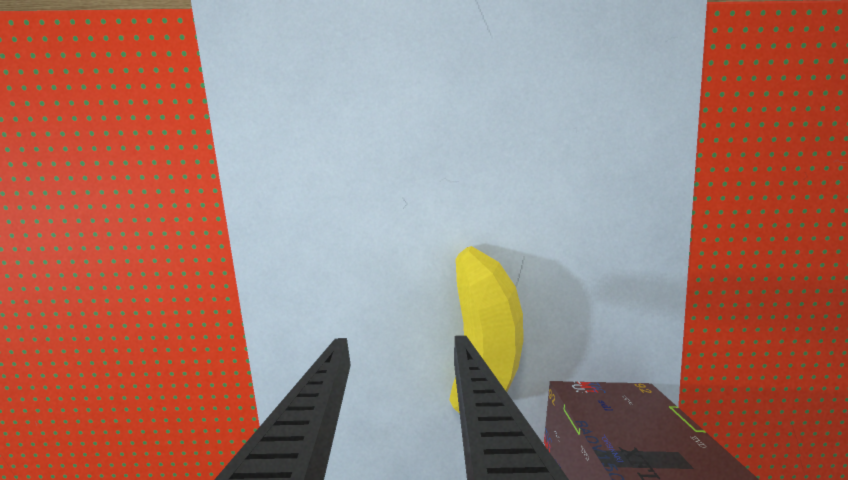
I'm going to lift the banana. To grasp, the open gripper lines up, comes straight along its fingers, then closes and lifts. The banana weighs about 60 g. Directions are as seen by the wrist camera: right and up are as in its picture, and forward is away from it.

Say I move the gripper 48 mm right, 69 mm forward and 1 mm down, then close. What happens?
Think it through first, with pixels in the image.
Open fingertips: (454, 316) and (524, 315)
Their height above the table: 9 mm
Way in: clear.
The fingers overlap it by 24 mm from their tips.
Width at the pads: 35 mm
Once gripped, the pads press on it about 5° from head-on.
Weight: about 60 g
Center of mass: (486, 339)
The pads can hold that.
Answer: It's held firmly, and lifts cleanly.
